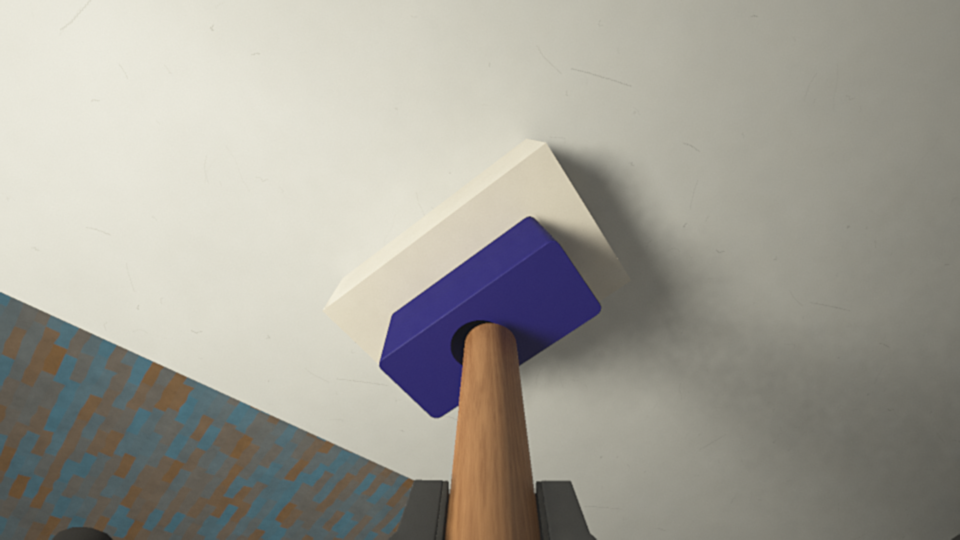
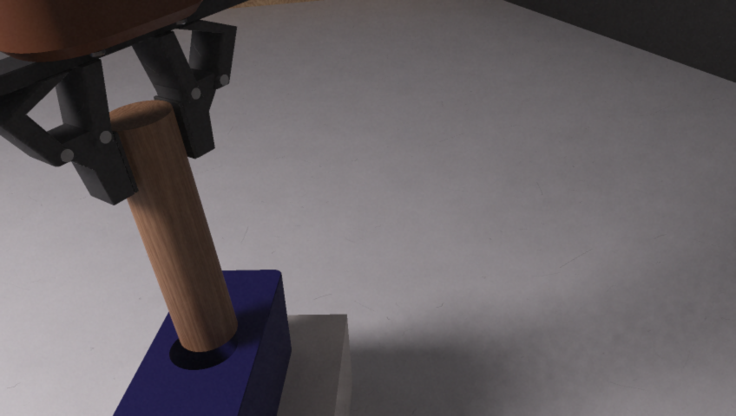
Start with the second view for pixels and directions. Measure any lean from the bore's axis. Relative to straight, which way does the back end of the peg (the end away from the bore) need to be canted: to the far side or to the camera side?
Far side
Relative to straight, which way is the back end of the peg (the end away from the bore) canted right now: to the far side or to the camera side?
Camera side
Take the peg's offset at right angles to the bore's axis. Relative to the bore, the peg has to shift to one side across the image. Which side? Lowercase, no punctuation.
left
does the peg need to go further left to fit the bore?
yes
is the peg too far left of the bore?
no
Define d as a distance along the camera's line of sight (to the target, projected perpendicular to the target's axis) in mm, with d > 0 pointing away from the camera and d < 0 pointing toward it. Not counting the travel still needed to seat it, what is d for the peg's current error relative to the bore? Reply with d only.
5.2
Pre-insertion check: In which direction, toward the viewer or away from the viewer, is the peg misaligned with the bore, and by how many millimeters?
Away from the viewer, 5.2 mm
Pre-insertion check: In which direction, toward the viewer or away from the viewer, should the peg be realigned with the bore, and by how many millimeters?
Toward the viewer, 5.2 mm
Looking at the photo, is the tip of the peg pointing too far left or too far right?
It's pointing too far right.
